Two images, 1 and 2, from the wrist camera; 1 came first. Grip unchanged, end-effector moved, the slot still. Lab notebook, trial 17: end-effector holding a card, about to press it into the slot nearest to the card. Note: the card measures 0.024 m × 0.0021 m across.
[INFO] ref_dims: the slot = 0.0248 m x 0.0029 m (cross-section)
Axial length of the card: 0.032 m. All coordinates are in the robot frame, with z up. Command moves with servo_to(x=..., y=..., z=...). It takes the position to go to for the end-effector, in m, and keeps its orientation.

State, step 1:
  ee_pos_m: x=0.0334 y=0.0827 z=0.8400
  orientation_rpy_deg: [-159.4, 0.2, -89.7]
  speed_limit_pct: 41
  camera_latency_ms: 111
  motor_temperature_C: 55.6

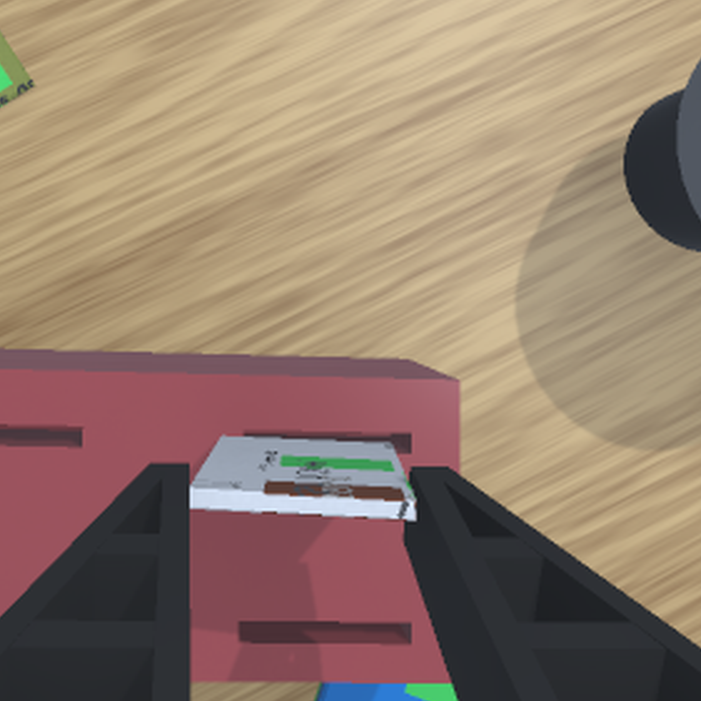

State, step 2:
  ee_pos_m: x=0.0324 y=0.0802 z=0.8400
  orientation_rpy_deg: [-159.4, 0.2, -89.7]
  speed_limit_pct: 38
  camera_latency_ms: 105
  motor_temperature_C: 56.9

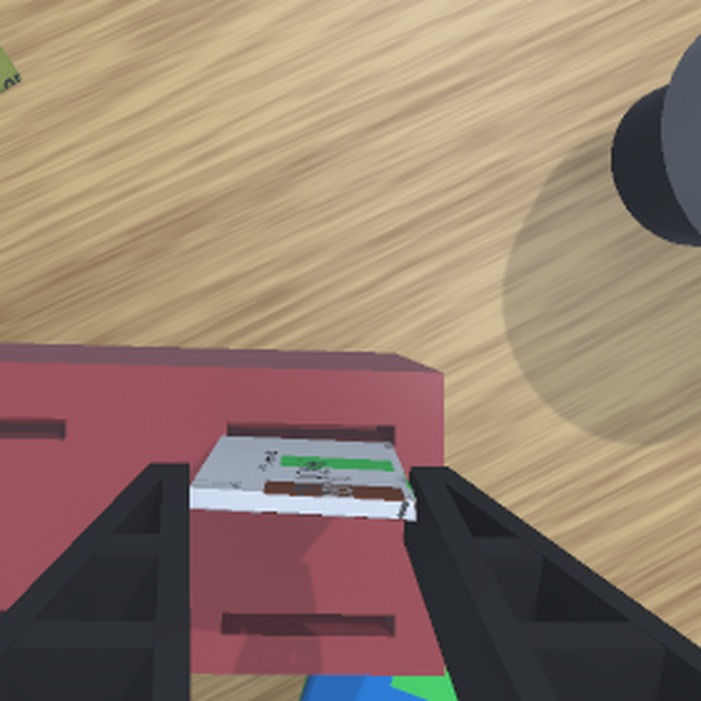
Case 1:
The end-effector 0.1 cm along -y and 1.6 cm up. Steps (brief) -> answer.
Now at x=0.0324 y=0.0802 z=0.8400
Move by x=0.0000 y=-0.0010 z=0.0160
x: 0.0324 + 0.0000 = 0.0324
y: 0.0802 - 0.0010 = 0.0792
z: 0.8400 + 0.0160 = 0.8560
Answer: servo_to(x=0.0324, y=0.0792, z=0.8560)

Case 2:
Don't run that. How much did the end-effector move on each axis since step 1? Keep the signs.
x=-0.0010 y=-0.0025 z=0.0000

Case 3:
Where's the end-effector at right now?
x=0.0324 y=0.0802 z=0.8400
